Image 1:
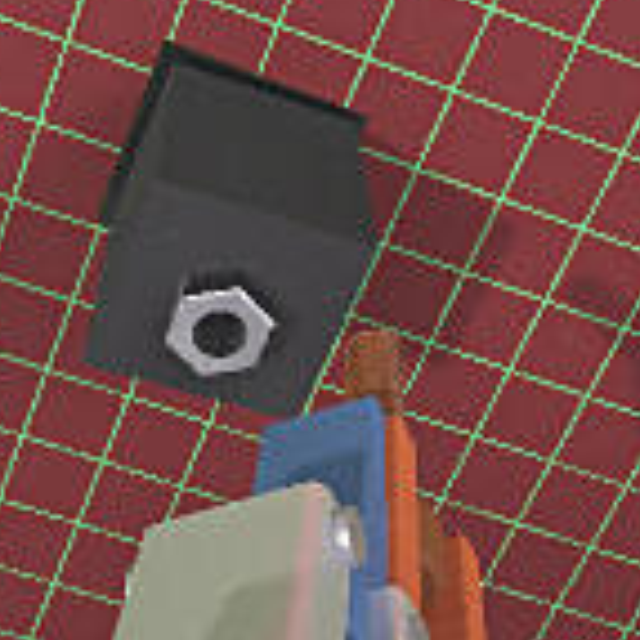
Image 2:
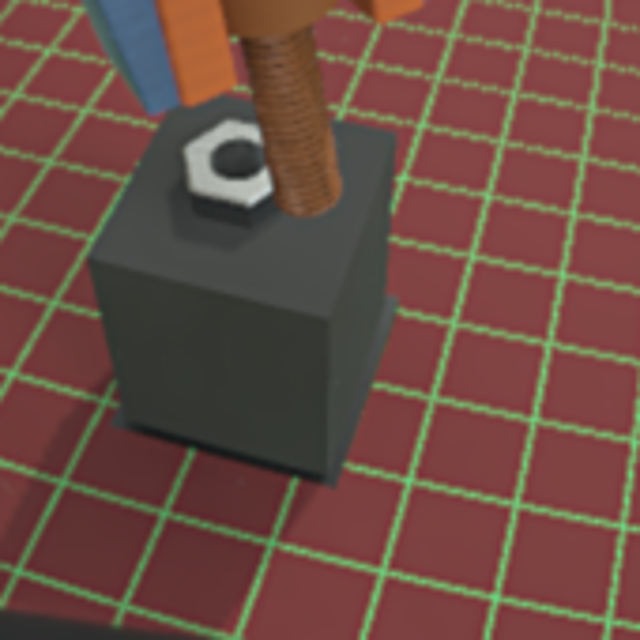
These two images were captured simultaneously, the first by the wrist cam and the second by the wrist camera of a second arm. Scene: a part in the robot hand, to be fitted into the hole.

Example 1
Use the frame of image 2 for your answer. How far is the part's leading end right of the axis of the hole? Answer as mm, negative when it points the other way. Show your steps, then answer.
Leading end at [307, 194], hole at [238, 159]
Gap along the axis ≈ 15.5 mm
Pushed straight in, it lands at [308, 277]
Its miss has a component of 64.9 px right
Scale that way ≈ 7.69 px/mm
Offset = 64.9 / 7.69 = 8.4 mm
So: +8.4
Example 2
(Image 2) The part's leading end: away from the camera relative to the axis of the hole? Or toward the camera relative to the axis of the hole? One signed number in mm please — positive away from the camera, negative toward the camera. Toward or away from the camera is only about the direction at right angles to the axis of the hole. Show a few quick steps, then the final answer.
Image 2: leading end at [307, 194], hole at [238, 159]
Image 1: leading end at [374, 350], hole at [219, 334]
Let g be the gap along the axis, d the offset away from image 2's camera, and s the offset to the right in image 2
s ≈ 8.4 mm
In image 2 it looks -4.6 mm out along the axis: 0.69 g + 0.72 d - 0.03 s = -4.6
In image 1 it looks 20.6 mm across the axis (right is positive): -1.0 d - 0.03 s = 20.6
Solving: g = 15.5 mm, d = -20.9 mm
So: -20.9
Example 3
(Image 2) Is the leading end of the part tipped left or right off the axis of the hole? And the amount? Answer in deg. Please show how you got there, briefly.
Leading end at [307, 194]
20 mm back along its center line: [280, 55]
If it were straight, that would be at [306, 64]
The difference has a component of 25.3 px left
At about 9.67 px/mm, that's 25.3 / 9.67 = 2.6 mm
Its tail end leans asin(2.6 / 20) = 7° that way, so its leading end points right
So: right, 7 deg
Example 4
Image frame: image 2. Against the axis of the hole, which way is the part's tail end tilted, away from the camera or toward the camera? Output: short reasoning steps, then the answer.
If it were straight, the part would be seen about 42° from end-on
It's seen about 47° from end-on
Its tail end leans 47 - 42 = 5° away from the camera, so its leading end points toward the camera
So: away
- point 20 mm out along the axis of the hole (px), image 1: [215, 429]
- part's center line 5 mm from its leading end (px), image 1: [374, 378]
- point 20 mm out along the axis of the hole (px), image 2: [230, 48]
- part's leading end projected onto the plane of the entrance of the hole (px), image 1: [363, 283]
